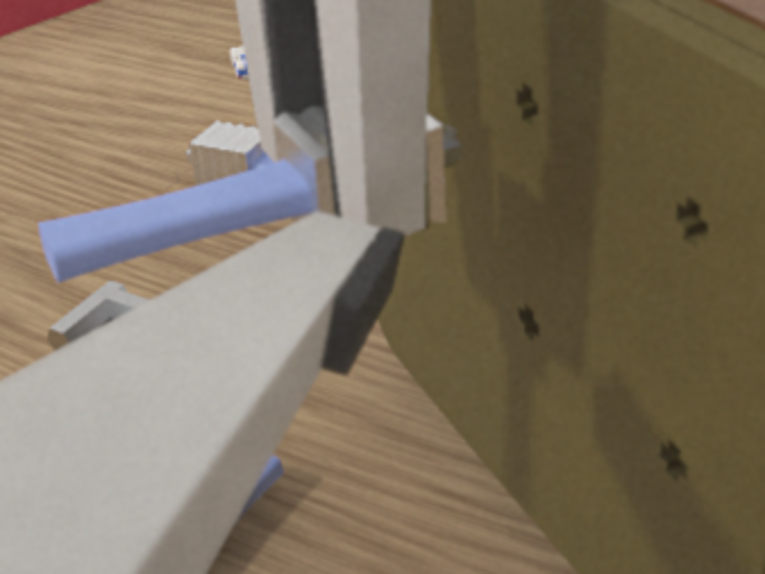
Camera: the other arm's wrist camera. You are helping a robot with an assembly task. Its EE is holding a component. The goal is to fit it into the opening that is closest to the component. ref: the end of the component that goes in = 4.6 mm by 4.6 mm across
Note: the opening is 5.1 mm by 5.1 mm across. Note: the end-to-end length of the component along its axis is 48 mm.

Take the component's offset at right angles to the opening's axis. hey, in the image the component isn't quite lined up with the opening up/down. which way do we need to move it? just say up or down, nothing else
up

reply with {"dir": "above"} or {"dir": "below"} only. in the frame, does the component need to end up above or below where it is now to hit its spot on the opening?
{"dir": "above"}

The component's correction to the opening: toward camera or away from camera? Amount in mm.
Toward camera, 1.5 mm.

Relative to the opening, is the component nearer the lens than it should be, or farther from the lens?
Farther

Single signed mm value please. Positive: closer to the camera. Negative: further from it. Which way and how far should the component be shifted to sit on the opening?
1.5

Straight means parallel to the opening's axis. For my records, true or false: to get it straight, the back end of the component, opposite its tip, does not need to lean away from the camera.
False
